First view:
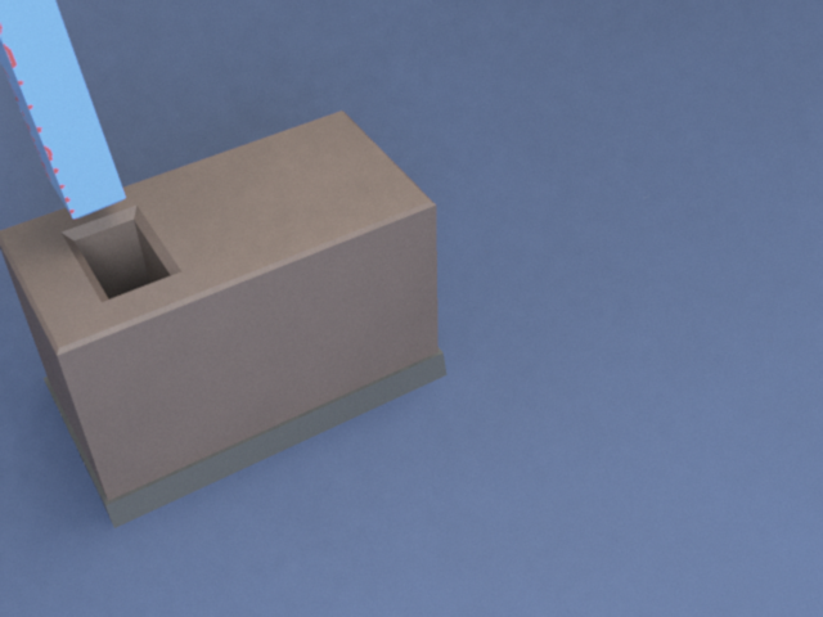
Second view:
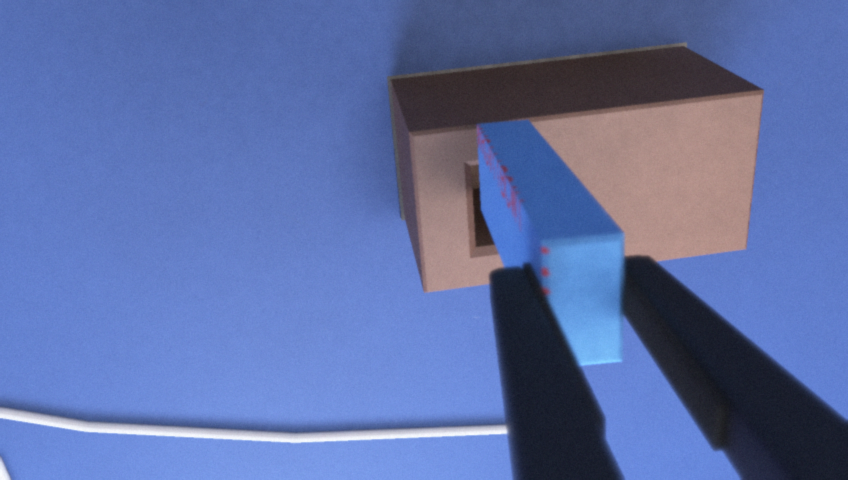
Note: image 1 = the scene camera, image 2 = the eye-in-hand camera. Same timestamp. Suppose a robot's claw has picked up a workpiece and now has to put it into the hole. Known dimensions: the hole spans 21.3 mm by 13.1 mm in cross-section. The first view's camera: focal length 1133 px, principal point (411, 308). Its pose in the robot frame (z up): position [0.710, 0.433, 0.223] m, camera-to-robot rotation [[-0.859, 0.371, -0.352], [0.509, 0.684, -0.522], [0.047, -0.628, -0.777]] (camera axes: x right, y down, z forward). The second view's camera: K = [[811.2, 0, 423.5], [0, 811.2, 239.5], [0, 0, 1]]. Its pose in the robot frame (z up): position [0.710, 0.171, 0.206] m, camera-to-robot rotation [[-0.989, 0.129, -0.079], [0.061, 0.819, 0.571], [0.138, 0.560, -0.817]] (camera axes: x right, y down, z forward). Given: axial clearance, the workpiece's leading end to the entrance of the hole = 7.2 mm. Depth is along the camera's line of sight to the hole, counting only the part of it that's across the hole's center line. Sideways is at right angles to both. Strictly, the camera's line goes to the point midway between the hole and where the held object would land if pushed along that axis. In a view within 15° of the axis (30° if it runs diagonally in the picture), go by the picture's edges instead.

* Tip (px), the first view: (86, 189)
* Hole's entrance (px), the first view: (120, 251)
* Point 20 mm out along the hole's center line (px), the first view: (98, 172)
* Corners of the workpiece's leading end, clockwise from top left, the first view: (52, 179), (96, 162), (122, 200), (76, 218)
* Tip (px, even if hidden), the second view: (503, 164)
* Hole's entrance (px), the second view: (502, 206)
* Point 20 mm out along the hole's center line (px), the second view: (522, 244)
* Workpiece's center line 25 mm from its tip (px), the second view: (523, 199)
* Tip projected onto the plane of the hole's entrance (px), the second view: (496, 153)
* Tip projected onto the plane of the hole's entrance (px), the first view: (94, 216)
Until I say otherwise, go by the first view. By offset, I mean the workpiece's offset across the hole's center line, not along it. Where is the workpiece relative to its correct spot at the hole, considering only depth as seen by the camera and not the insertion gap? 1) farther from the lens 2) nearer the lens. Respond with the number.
1
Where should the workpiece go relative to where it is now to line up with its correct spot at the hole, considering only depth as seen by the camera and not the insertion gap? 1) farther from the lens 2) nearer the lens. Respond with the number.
2
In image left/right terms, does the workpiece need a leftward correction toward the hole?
No
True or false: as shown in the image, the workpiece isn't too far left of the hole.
False
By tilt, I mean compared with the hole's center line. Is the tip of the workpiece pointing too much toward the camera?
Yes
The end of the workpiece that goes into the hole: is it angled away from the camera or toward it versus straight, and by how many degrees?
Toward the camera, 5°
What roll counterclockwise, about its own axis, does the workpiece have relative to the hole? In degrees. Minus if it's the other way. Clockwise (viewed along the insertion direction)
-1
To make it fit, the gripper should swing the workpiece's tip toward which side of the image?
Left
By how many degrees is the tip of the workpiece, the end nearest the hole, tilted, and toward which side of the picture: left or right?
4° to the right
